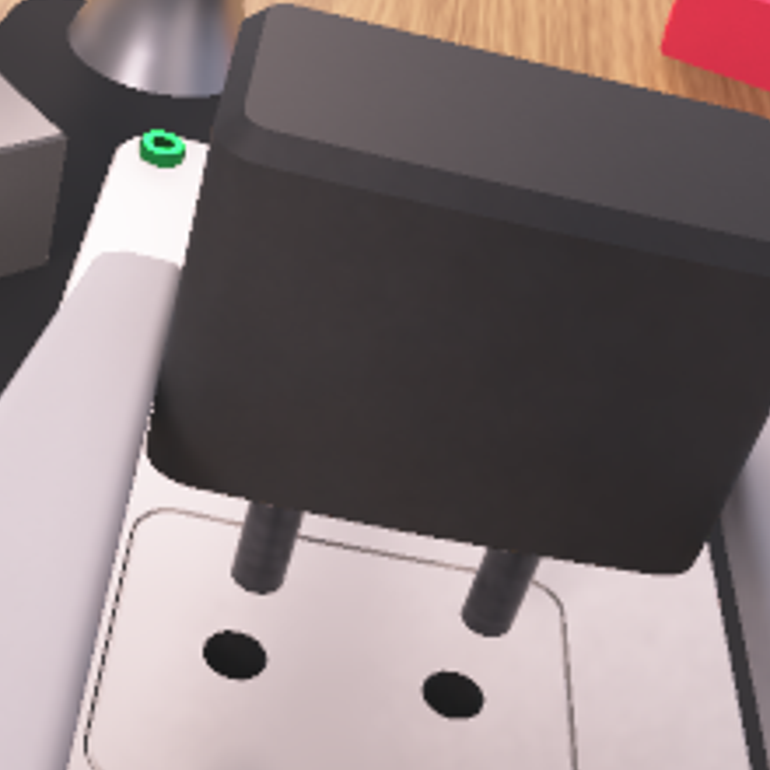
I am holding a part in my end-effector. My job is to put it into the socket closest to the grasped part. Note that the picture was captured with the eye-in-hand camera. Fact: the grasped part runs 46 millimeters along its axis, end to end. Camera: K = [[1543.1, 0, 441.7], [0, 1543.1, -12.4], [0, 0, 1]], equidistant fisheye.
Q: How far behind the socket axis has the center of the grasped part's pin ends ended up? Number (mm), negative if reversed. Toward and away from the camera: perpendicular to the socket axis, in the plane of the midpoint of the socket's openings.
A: 0.0
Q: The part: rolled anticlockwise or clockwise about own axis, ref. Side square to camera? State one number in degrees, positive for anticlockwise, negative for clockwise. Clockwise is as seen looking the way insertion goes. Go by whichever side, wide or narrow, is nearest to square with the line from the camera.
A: 12
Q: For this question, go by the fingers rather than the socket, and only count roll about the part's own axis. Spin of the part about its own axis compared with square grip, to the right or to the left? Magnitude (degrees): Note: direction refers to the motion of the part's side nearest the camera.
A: 0°
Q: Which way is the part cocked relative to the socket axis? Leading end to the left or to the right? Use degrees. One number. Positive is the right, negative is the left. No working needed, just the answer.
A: 0
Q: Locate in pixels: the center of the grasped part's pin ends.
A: [371, 601]
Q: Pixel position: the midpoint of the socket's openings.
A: [344, 676]
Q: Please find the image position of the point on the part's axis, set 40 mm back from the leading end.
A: [511, 200]
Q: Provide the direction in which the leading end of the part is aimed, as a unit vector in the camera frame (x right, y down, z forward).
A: [-0.26, 0.88, 0.39]
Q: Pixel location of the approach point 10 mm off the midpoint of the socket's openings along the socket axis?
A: [371, 601]
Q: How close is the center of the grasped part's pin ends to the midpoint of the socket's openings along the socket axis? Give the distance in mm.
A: 9.9 mm
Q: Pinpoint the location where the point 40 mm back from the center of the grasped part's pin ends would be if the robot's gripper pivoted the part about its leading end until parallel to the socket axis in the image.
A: [511, 200]
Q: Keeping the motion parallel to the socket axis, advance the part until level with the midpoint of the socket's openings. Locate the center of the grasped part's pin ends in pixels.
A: [344, 676]
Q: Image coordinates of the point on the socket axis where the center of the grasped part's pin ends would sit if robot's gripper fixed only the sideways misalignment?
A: [371, 601]
